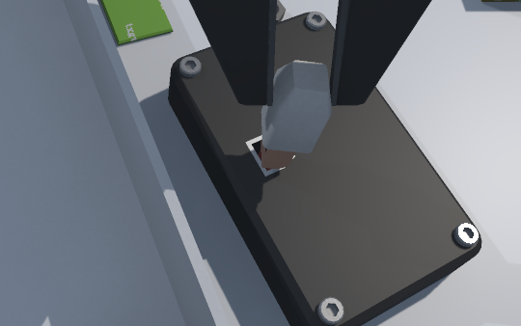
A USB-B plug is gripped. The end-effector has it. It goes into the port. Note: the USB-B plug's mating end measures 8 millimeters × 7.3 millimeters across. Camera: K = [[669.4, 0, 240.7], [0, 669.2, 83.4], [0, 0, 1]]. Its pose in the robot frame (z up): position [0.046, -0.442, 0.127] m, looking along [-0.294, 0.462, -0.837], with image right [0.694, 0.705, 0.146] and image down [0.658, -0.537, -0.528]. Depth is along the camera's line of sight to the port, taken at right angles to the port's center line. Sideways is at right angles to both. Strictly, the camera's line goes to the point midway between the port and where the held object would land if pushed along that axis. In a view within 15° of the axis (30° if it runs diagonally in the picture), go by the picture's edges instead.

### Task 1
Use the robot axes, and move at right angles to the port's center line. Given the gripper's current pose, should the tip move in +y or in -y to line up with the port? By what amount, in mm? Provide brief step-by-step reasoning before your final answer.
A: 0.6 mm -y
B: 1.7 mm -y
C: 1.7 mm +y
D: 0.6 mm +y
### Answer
Move right ≈ -1.1 mm, along [0.92, 0.40, 0.00]
Move away from the camera ≈ 2.3 mm, along [-0.40, 0.92, 0.00]
y: -1.1 × 0.4 + 2.3 × 0.92 = 1.7 mm
So: C

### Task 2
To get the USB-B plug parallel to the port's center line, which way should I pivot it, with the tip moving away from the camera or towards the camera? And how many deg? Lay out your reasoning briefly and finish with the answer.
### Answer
If it were straight, the USB-B plug would be seen about 28° from end-on
It's seen about 35° from end-on
Its tail end leans 35 - 28 = 7° away from the camera, so its tip points towards the camera
So: Away, 7 degrees

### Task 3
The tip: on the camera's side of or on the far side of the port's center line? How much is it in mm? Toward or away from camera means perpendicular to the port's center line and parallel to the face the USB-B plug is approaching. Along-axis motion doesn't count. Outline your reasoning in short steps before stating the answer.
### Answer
Tip at (274, 156), port at (271, 151)
Gap along the axis ≈ 2.6 mm
Pushed straight in, it lands at (272, 160)
Its miss has a component of 7.6 px towards the camera
Scale that way ≈ 3.3 px/mm
Offset = 7.6 / 3.3 = 2.3 mm
So: Camera's side, 2.3 mm

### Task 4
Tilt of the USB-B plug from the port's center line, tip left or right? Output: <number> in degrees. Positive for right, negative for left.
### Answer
-1

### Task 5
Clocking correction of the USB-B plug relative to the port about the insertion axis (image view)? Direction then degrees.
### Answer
CCW 29 deg

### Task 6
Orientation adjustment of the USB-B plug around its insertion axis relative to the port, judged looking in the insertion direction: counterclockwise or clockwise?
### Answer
counterclockwise

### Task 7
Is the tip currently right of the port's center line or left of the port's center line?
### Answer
Right

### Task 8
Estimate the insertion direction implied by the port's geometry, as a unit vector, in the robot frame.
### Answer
[0.00, 0.00, -1.00]

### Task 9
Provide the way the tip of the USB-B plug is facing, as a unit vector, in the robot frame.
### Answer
[0.04, -0.11, -0.99]

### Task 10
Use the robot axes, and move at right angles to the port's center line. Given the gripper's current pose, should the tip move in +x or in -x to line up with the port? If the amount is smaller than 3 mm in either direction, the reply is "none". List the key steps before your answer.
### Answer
Move right ≈ -1.1 mm, along [0.92, 0.40, 0.00]
Move away from the camera ≈ 2.3 mm, along [-0.40, 0.92, 0.00]
x: -1.1 × 0.92 + 2.3 × -0.4 = -1.9 mm
So: none

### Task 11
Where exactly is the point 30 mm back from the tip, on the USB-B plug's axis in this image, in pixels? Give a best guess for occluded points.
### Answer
(305, 87)

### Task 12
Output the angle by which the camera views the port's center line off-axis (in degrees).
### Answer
29 degrees

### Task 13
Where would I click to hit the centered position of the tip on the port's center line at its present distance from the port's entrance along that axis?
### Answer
(273, 147)

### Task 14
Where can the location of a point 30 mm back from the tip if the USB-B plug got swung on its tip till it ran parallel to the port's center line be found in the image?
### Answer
(299, 98)
